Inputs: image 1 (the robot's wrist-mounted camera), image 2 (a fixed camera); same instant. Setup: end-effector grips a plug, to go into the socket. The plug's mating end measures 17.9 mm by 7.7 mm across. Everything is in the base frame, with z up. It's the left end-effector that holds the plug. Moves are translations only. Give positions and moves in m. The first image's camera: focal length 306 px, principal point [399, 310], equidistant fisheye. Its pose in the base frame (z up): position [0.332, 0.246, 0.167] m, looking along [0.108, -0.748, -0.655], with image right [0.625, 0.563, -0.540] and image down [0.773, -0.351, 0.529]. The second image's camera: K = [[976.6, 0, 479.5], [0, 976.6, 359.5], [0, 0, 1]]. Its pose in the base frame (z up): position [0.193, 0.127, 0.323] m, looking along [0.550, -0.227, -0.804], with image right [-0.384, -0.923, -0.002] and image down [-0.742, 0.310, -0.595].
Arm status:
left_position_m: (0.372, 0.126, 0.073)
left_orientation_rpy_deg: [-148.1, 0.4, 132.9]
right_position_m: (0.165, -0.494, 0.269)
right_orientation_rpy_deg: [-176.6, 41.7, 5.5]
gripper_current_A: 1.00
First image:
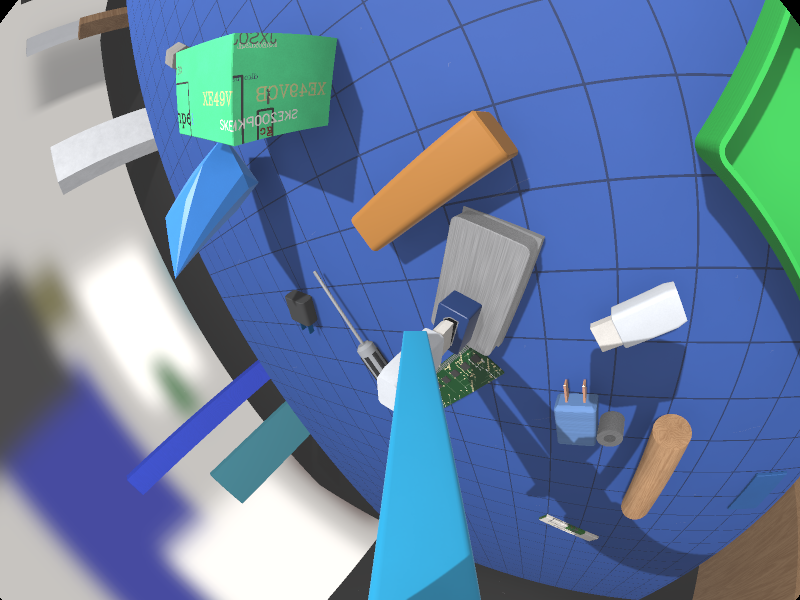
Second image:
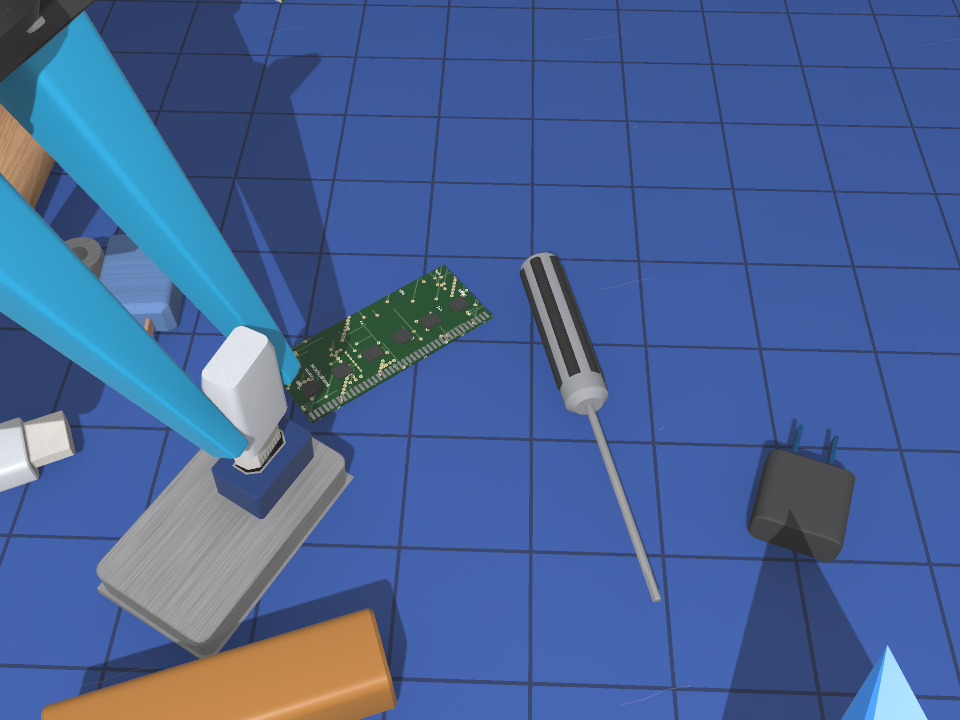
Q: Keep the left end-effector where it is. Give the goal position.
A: (0.372, 0.126, 0.073)
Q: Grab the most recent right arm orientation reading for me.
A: [-176.6, 41.7, 5.5]
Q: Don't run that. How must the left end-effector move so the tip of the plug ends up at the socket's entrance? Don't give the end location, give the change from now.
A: (0.000, 0.000, -0.002)
